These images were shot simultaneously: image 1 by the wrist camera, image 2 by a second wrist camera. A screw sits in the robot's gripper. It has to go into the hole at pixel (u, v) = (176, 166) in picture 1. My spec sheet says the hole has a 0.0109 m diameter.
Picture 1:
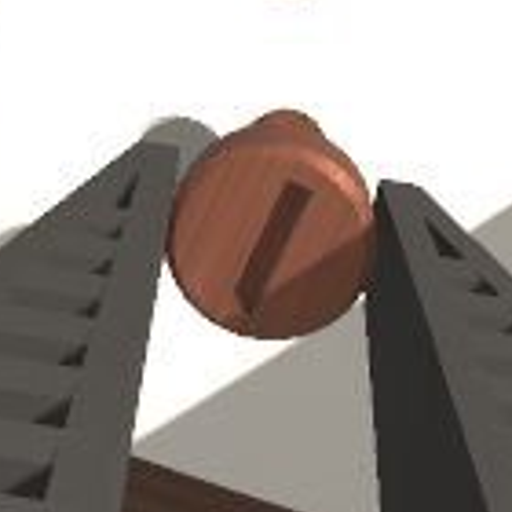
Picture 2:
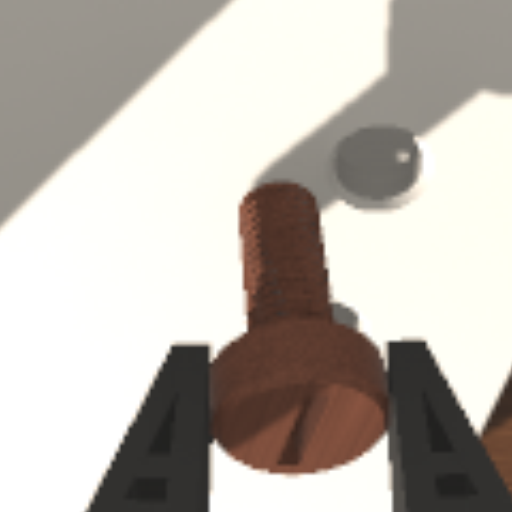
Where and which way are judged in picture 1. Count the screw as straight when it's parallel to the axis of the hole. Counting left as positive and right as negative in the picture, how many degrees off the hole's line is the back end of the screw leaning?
4°

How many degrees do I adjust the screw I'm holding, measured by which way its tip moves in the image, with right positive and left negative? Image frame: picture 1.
-4°

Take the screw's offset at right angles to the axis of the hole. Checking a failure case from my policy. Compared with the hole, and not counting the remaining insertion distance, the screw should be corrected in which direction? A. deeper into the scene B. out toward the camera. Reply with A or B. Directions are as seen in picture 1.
A

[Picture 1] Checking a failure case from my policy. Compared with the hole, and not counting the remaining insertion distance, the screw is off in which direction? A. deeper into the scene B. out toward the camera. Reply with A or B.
B

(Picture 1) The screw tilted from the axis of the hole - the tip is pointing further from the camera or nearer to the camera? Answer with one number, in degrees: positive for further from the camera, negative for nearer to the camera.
8

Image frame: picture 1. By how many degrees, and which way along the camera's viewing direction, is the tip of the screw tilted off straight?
8° away from the camera
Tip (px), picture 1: x=285, y=147
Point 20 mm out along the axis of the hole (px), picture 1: x=160, y=246
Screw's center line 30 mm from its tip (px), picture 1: x=271, y=234
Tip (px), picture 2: x=278, y=207
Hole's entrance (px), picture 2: x=379, y=169
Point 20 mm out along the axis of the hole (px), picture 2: x=391, y=277
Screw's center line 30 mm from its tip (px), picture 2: x=299, y=403
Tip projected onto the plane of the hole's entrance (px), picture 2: x=278, y=203
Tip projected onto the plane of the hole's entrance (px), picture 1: x=285, y=144

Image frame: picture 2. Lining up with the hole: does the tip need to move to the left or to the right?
Right
